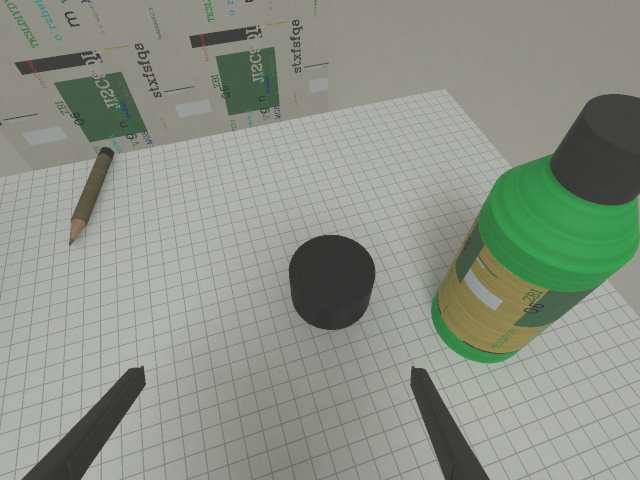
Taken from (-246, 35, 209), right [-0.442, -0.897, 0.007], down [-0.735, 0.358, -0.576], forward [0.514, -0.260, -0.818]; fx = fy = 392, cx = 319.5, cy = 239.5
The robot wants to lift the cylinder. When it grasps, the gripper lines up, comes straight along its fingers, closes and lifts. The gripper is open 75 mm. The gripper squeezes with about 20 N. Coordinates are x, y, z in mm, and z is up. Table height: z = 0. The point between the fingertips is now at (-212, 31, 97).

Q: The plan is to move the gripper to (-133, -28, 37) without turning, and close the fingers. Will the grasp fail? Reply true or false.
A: true

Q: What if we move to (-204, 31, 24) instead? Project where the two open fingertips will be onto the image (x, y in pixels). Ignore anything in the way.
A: (199, 405) and (368, 405)

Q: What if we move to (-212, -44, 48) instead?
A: (360, 330) and (533, 331)

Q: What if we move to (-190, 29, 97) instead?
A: (135, 307) and (375, 308)

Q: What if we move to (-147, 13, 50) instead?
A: (188, 262) and (345, 262)
